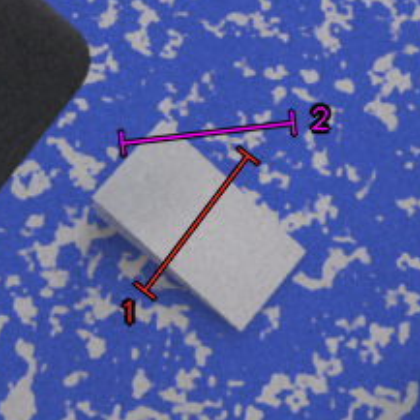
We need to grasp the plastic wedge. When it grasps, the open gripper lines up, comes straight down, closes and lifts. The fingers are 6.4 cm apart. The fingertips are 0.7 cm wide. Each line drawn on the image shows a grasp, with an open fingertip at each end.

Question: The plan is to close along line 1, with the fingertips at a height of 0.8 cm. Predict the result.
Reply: It's held firmly, and lifts cleanly.
